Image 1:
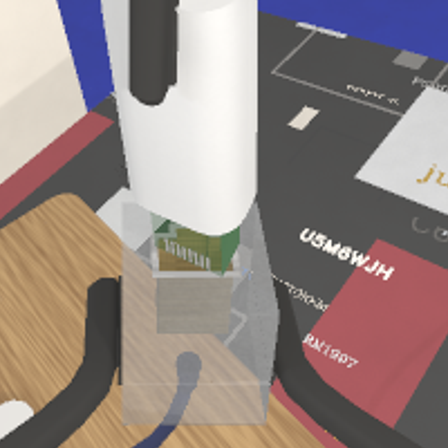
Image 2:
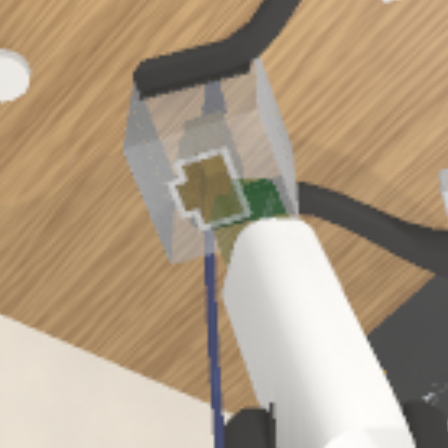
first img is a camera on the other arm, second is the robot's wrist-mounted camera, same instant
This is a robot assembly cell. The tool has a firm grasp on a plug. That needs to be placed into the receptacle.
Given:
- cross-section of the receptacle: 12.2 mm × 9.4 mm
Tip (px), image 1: [197, 244]
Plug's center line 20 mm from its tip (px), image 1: [191, 166]
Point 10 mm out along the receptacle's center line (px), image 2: [212, 223]
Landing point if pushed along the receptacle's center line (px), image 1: [195, 280]

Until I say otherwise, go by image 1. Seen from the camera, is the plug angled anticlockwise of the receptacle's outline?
No
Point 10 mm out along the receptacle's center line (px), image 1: [197, 209]
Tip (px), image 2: [244, 208]
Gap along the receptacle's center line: 7.9 mm

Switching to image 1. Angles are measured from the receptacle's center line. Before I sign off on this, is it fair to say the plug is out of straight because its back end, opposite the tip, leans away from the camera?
No

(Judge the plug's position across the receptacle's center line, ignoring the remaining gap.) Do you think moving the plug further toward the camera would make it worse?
Yes

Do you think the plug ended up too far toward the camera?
Yes

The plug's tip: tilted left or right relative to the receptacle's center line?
Right

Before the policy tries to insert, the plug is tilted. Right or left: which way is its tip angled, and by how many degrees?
Right, 4 degrees
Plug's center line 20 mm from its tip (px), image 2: [276, 286]
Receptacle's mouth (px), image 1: [194, 254]
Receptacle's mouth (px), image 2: [213, 189]
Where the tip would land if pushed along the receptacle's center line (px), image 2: [243, 181]
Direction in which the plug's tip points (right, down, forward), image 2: [-0.27, -0.36, 0.89]
